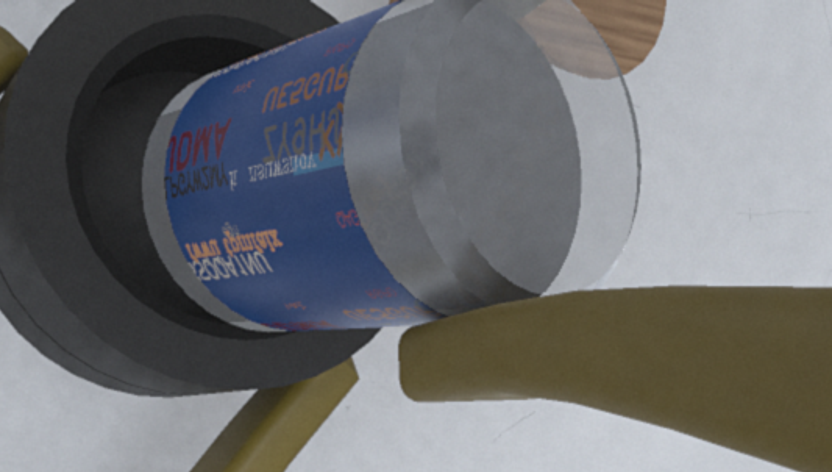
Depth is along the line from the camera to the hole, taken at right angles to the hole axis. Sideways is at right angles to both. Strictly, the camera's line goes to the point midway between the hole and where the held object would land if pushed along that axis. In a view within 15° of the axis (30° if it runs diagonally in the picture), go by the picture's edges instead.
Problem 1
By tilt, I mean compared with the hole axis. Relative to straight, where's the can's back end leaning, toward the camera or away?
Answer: It's leaning away from the camera.

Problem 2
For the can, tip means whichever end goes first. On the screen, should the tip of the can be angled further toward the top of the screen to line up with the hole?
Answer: No

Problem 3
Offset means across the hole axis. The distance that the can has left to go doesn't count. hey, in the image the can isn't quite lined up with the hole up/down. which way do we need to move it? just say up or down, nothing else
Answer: up
